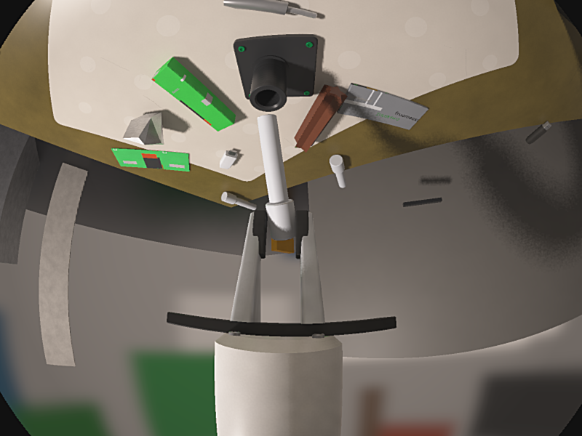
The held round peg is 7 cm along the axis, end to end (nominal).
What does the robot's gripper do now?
Swing the held round peg's back end 10° left and 31° toward the camera, pivoting on its tip. Then guide it straight in.

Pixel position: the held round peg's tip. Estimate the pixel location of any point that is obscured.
[266, 116]

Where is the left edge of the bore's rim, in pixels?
[256, 99]

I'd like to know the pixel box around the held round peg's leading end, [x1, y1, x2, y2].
[258, 114, 275, 118]

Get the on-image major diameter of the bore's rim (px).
23

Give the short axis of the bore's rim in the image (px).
17

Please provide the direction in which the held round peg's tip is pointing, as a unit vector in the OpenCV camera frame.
[-0.14, -0.96, -0.26]

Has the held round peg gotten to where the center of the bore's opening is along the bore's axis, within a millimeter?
No

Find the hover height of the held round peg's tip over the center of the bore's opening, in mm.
14.9

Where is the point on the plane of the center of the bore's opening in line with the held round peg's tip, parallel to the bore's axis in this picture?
[267, 99]
